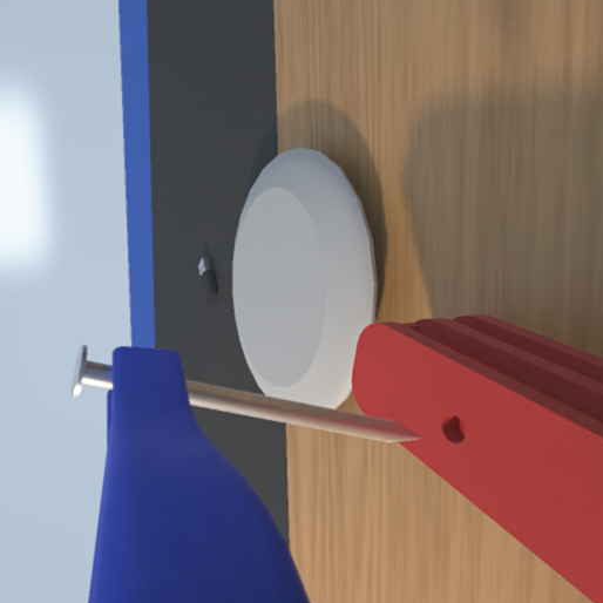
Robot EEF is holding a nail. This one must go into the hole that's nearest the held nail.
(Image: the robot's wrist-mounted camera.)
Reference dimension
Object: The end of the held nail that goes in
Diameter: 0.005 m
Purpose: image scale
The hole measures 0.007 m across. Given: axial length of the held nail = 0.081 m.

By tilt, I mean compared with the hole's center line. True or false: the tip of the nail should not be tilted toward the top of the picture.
False
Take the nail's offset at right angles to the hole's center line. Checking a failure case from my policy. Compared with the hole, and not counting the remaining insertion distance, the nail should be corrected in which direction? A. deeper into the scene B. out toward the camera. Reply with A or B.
A
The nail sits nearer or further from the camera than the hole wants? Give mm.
Nearer, 2.7 mm.
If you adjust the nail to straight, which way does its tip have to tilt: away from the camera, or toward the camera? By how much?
Toward the camera, 6 degrees
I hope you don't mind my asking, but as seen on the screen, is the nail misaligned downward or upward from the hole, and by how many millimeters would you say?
Downward, 1.0 mm
